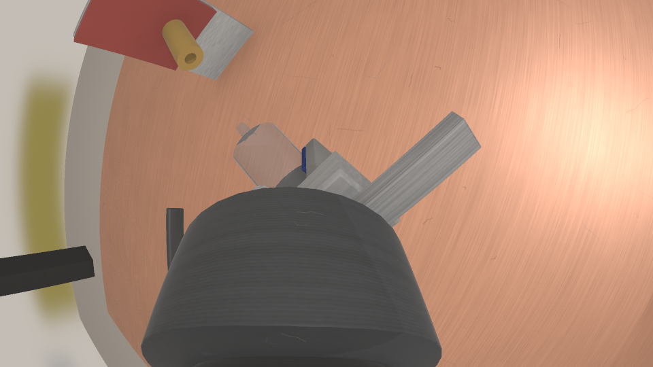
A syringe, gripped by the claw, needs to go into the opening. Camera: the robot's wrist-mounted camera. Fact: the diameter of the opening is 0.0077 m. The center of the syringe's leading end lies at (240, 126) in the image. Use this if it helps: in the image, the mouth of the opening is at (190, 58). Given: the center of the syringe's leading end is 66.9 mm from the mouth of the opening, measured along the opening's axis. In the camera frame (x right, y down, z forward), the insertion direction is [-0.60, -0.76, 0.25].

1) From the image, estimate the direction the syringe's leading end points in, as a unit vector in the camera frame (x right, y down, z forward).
[-0.68, -0.71, 0.19]

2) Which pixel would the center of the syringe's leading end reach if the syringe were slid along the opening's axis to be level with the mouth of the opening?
(193, 54)

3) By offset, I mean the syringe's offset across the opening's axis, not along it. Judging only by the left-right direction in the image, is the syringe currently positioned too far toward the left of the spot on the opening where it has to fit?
No

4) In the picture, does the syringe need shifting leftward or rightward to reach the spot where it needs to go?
It needs shifting leftward.

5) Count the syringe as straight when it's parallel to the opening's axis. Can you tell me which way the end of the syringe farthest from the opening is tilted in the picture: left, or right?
Right

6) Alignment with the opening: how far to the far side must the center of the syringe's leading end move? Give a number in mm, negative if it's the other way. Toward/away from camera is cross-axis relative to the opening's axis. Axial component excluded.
+2
